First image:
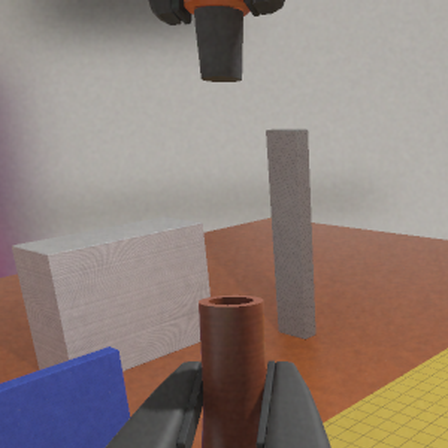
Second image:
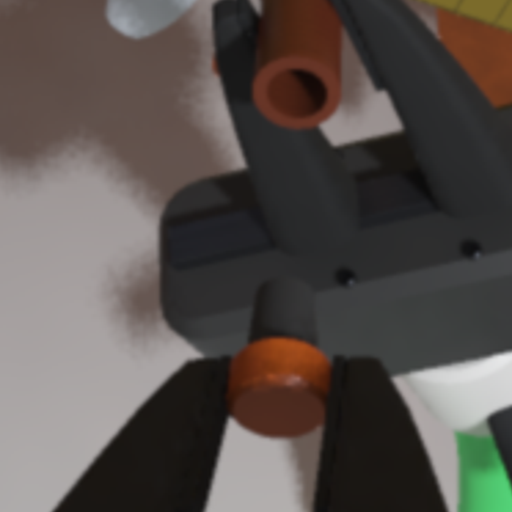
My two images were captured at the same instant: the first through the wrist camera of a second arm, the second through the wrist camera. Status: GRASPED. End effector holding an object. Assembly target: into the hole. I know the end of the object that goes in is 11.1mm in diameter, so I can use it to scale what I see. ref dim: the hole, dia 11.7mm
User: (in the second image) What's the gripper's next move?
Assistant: It's lined up and straight, so push it straight in.
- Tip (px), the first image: [221, 79]
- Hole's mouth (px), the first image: [231, 300]
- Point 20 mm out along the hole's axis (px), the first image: [227, 222]
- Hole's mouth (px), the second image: [297, 93]
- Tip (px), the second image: [285, 297]
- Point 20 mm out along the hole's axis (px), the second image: [293, 162]
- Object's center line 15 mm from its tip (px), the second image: [281, 369]
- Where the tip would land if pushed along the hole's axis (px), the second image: [297, 93]
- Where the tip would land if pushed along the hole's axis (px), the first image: [231, 300]
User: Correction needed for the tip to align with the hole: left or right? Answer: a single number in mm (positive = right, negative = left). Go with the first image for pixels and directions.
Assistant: 0.0
